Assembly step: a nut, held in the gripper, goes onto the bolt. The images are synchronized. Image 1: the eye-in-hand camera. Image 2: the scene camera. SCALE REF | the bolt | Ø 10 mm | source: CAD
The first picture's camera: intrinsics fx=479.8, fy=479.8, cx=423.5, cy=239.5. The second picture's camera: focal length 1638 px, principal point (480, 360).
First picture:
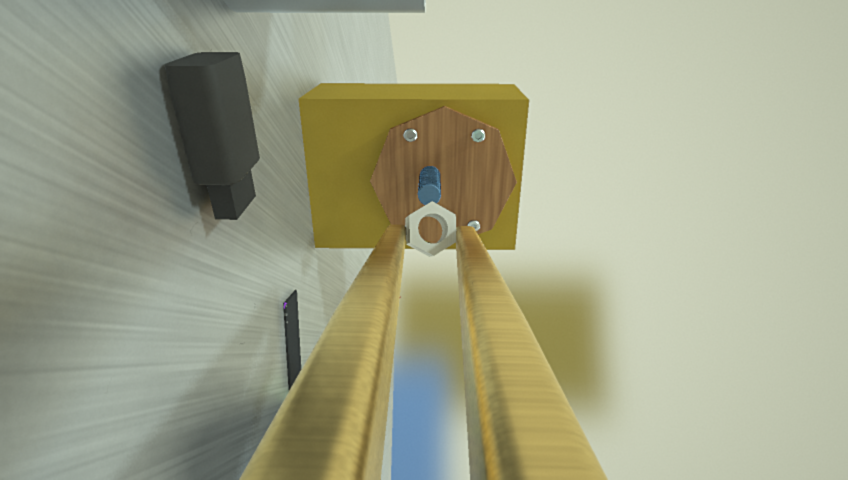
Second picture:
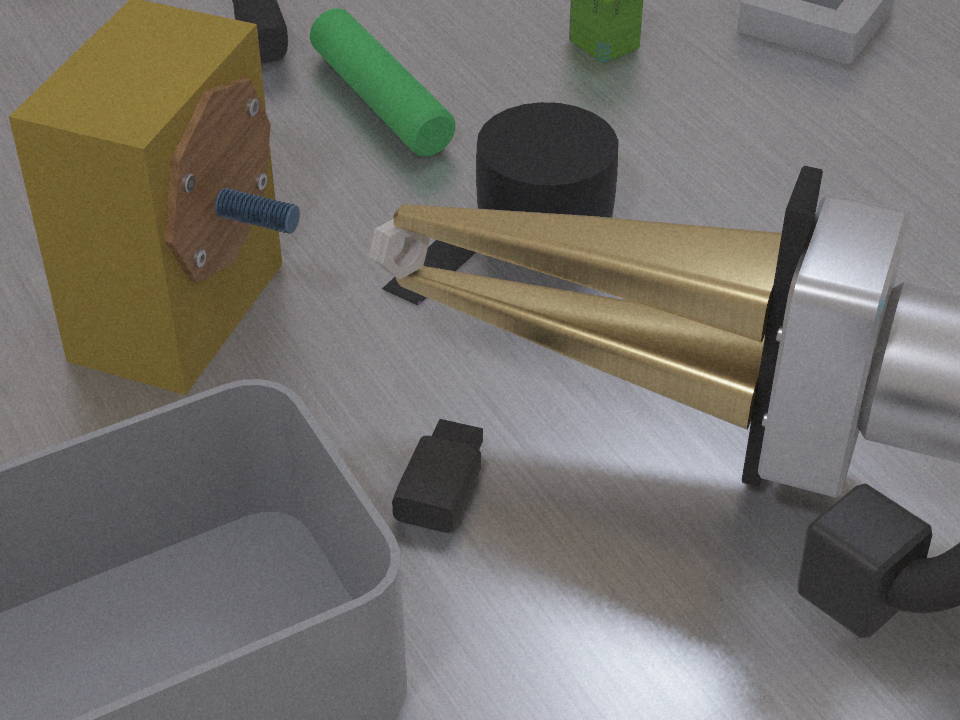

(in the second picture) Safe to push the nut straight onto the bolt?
Not yet. Swing the nut's back end 10.1° toward the top of the picture and 31.4° further from the camera, pivoting on its leading end. Then slide it straight on.
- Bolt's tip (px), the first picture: (429, 195)
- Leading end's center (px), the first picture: (428, 230)
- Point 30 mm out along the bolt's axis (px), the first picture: (428, 225)
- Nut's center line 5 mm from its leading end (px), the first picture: (431, 229)
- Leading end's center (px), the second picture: (391, 243)
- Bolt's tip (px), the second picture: (293, 219)
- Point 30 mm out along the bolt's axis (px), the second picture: (378, 240)
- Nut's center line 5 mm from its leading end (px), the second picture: (400, 248)
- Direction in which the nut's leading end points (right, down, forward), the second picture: [-0.61, -0.37, 0.70]
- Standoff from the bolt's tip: 34.5 mm
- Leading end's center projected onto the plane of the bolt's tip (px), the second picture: (293, 219)
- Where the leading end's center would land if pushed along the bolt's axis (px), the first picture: (429, 195)
